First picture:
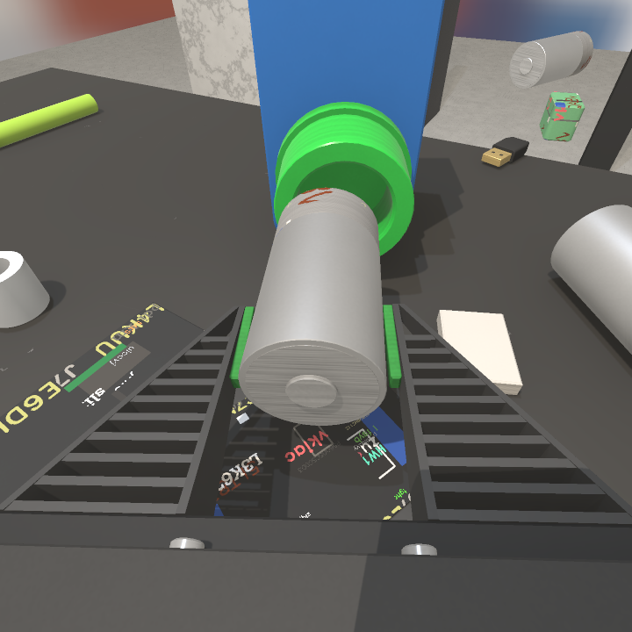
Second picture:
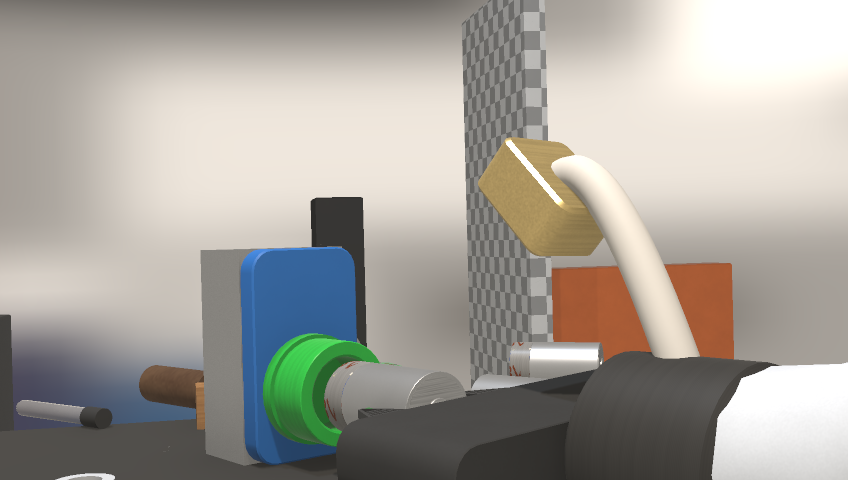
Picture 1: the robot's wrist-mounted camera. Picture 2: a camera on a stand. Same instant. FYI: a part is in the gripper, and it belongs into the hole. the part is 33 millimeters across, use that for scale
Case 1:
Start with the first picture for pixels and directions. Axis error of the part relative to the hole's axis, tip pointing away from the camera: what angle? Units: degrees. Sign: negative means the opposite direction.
0.6
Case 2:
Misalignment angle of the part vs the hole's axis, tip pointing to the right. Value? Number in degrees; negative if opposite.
2.4
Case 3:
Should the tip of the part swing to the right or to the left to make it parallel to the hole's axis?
left
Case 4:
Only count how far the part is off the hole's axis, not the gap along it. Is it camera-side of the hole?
Yes.
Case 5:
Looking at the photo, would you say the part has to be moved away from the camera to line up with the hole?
Yes
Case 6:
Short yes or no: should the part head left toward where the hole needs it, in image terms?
No
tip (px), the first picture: [327, 233]
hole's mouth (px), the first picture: [343, 211]
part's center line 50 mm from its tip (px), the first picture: [315, 350]
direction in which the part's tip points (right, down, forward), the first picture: [0.08, -0.71, 0.70]
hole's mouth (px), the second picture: [345, 394]
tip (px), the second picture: [354, 396]
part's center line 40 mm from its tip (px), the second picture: [406, 406]
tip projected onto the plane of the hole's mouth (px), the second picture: [335, 393]
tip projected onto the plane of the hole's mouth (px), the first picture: [328, 210]
